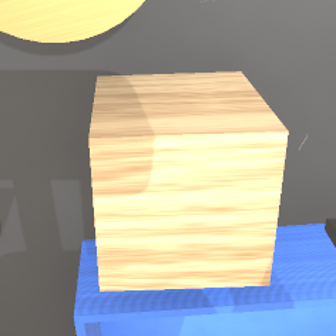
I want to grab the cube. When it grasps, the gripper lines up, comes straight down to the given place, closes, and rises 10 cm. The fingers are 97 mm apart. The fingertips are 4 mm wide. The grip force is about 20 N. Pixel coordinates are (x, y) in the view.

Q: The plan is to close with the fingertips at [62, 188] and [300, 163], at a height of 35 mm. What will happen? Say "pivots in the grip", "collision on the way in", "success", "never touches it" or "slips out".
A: success
